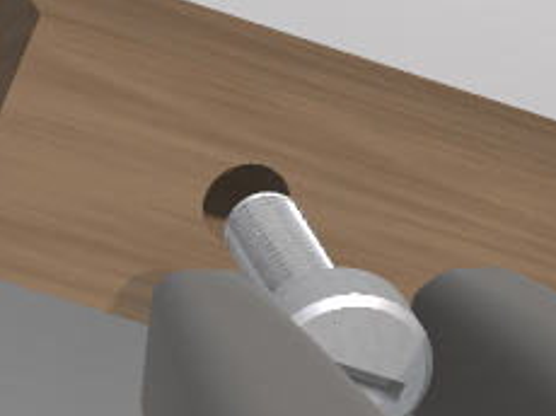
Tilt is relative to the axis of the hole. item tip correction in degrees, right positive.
-2
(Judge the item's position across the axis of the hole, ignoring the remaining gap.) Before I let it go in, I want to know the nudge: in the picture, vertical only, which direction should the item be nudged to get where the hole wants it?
Down
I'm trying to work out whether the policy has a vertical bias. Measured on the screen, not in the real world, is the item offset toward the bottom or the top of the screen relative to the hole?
Top
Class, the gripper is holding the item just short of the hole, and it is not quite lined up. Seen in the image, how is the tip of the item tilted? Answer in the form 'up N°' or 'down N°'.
up 2°
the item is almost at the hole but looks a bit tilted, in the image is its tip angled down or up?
its tip is angled up.
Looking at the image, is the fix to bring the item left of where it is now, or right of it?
The fix is to bring it right.
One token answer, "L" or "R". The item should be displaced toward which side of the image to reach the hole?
R
